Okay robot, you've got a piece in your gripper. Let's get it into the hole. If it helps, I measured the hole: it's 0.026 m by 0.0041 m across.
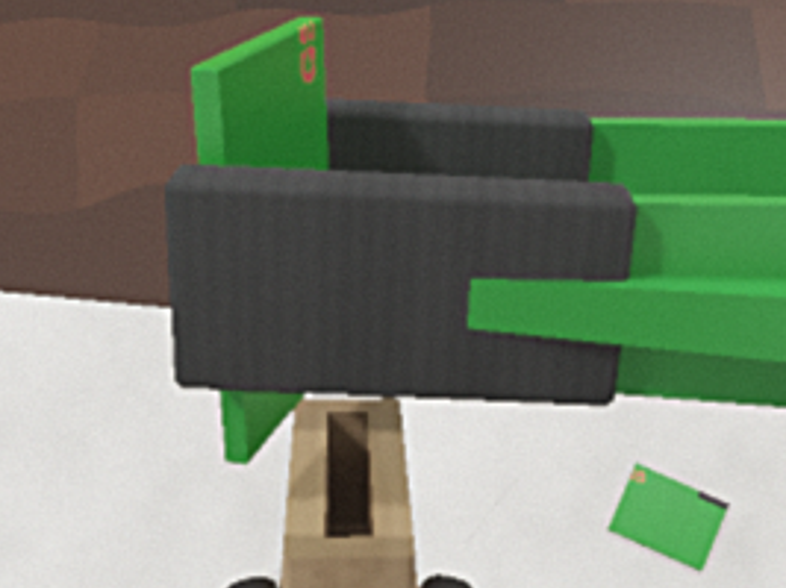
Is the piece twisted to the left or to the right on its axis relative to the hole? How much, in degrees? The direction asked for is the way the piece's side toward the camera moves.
left, 18°

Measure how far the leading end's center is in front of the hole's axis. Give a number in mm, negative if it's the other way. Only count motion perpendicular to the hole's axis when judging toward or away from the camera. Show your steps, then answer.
Leading end at (284, 408), hole at (348, 468)
Gap along the axis ≈ 4.8 mm
Pushed straight in, it lands at (286, 456)
Its miss has a component of 13.9 px away from the viewer
Scale that way ≈ 4.68 px/mm
Offset = 13.9 / 4.68 = 3.0 mm
So: -3.0

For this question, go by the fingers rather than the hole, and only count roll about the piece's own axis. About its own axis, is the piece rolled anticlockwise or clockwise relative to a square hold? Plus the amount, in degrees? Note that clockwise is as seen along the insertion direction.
clockwise, 14°

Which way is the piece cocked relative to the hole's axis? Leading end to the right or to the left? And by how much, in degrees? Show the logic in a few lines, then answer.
Leading end at (284, 408)
30 mm back along its center line: (264, 66)
If it were straight, that would be at (273, 65)
The difference has a component of 9.2 px to the left
At about 12.51 px/mm, that's 9.2 / 12.51 = 0.7 mm
Its rear end leans asin(0.7 / 30) = 1° that way, so its leading end points to the right
So: right, 1°

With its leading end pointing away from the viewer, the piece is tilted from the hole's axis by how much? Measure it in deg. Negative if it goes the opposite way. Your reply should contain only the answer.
1
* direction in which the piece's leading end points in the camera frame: [0.00, 0.87, 0.50]
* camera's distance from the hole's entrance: 12.3 cm
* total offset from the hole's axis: 6.4 mm
